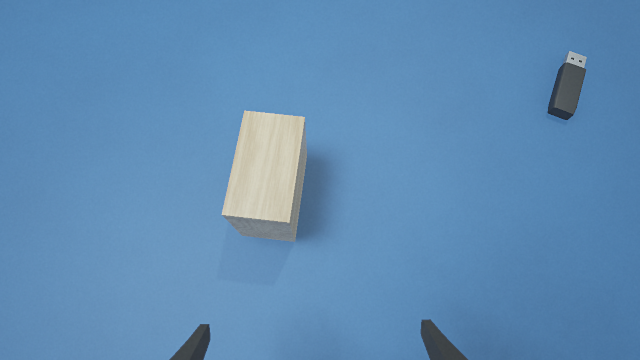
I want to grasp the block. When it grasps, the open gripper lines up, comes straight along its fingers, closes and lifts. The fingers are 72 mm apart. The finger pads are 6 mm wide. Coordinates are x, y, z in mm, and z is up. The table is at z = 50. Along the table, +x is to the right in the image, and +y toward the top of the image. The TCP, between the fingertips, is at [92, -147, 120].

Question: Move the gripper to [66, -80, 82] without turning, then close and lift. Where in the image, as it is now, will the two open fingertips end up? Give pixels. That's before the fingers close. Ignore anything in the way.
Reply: [194, 182] and [337, 180]

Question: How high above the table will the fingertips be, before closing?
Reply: 32 mm

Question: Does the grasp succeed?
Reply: Yes.
